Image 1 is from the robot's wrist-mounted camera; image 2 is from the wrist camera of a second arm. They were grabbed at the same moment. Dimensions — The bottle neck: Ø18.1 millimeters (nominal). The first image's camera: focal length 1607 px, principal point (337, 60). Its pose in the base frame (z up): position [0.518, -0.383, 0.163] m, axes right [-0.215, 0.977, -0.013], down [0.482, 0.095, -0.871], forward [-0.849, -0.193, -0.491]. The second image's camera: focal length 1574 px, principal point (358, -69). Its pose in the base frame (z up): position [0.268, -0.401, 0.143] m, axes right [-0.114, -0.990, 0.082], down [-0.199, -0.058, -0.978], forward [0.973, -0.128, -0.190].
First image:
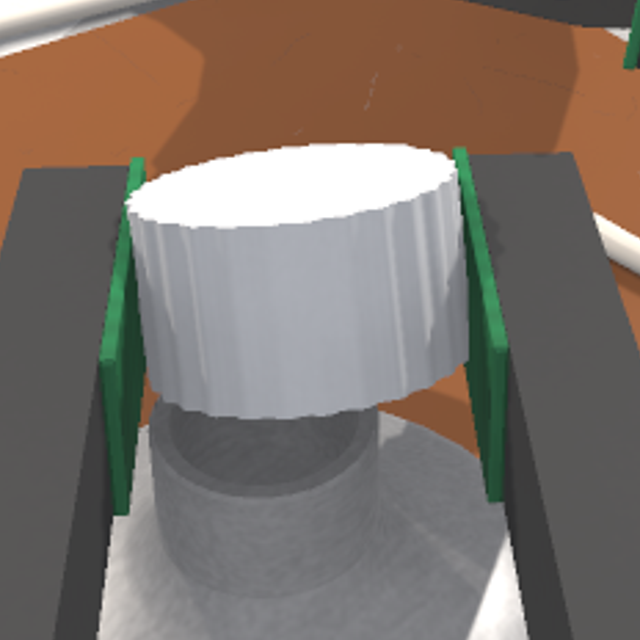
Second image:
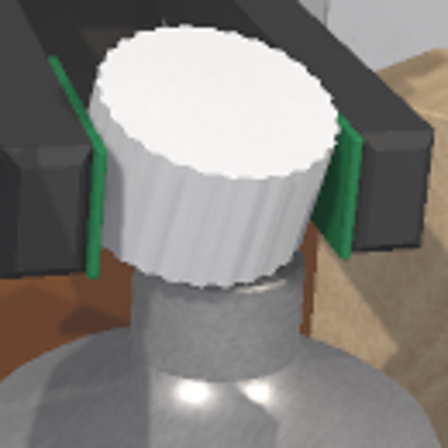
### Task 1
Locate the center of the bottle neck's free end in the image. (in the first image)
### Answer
(263, 417)
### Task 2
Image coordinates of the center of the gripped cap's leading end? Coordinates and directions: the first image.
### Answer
(311, 356)
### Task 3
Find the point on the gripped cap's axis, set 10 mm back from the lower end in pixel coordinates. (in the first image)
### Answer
(297, 230)
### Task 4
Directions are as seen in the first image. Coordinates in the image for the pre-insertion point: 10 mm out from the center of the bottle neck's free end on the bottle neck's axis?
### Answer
(259, 316)
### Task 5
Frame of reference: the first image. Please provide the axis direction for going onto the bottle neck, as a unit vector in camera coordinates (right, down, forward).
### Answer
[0.01, 0.87, 0.49]
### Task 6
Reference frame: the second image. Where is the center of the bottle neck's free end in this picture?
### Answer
(220, 254)
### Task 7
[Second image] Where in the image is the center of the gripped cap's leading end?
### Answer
(189, 202)
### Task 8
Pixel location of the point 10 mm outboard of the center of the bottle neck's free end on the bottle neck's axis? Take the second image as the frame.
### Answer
(227, 164)
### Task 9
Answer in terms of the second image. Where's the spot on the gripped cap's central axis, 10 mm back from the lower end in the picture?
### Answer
(211, 127)
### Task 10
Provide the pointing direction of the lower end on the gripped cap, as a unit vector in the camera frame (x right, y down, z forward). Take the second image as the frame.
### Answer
[-0.27, 0.84, 0.47]
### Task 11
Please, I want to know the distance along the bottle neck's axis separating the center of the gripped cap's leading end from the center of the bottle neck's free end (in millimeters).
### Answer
6.0 mm
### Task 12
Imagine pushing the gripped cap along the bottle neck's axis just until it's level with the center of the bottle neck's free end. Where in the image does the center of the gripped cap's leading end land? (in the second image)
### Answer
(185, 256)
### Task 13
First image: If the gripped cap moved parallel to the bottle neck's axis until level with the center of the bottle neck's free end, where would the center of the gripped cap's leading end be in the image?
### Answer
(312, 416)
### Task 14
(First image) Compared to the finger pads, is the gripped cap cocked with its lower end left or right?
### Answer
Right
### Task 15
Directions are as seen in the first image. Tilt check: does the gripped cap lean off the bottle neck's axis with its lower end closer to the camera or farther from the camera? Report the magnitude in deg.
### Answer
Closer, 20.5°
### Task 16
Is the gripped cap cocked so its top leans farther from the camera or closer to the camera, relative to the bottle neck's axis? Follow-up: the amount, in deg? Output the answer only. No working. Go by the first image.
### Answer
Farther, 20.5°
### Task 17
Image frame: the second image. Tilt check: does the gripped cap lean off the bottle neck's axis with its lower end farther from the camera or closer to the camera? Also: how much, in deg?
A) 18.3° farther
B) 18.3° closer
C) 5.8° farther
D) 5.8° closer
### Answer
A
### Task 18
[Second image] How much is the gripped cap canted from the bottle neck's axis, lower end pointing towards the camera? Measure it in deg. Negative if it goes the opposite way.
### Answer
-18.3
